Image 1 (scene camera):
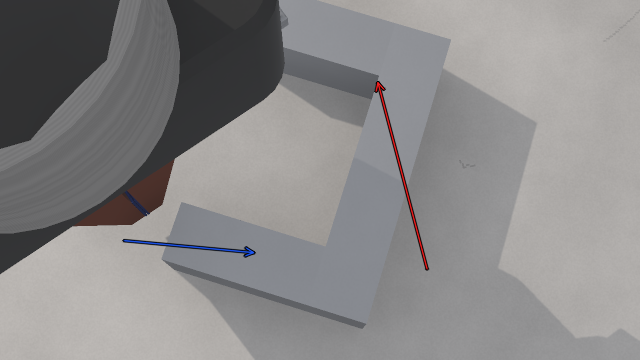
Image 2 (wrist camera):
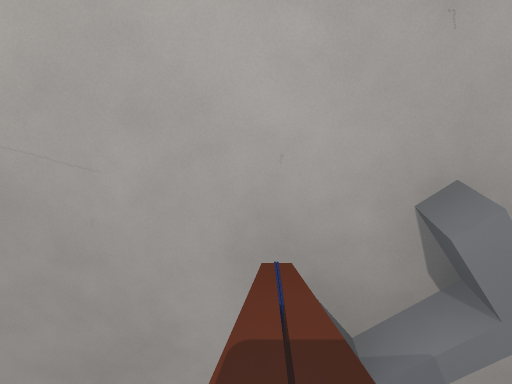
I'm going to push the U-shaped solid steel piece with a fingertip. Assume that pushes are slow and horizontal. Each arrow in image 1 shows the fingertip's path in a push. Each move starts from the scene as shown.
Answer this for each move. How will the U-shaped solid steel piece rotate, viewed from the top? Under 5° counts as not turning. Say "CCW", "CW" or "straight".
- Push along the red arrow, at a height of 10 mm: CCW
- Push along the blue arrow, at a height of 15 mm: CCW
